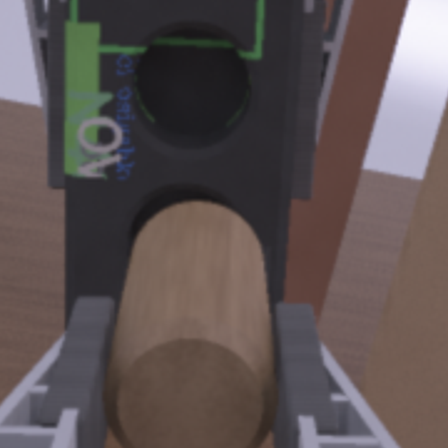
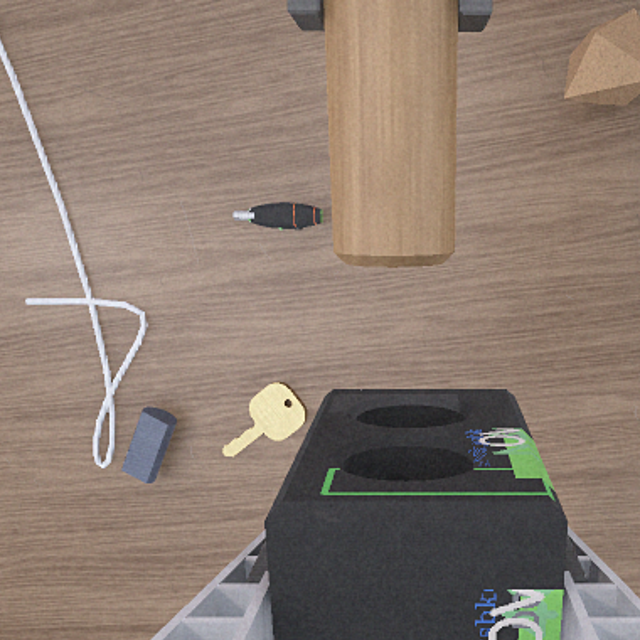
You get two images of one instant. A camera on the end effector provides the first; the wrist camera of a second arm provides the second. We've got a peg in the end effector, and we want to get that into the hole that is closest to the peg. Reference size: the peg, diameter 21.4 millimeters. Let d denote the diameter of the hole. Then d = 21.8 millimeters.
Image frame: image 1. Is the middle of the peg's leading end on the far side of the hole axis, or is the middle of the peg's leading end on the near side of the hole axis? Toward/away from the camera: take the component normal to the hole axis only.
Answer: near side
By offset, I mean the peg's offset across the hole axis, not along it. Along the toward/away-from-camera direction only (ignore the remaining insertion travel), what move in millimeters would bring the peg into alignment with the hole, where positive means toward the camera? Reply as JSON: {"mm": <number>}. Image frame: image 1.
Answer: {"mm": -6.4}
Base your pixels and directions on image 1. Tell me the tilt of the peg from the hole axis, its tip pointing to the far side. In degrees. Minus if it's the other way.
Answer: 0
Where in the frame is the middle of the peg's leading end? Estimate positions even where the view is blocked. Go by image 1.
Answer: (197, 262)
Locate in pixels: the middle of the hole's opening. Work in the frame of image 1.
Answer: (184, 247)
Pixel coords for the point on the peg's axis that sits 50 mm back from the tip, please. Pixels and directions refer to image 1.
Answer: (191, 382)
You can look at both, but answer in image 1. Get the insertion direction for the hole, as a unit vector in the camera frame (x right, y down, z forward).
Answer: [0.01, -0.34, 0.94]
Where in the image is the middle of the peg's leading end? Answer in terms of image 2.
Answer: (394, 262)
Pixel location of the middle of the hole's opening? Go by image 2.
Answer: (410, 410)
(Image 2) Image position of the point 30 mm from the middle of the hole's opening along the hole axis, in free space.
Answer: (409, 251)
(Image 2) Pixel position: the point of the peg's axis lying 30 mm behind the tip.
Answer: (391, 71)
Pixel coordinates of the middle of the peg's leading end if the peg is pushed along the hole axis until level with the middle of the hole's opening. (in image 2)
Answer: (396, 419)
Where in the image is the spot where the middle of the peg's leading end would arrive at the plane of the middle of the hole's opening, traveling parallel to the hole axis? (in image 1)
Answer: (199, 215)
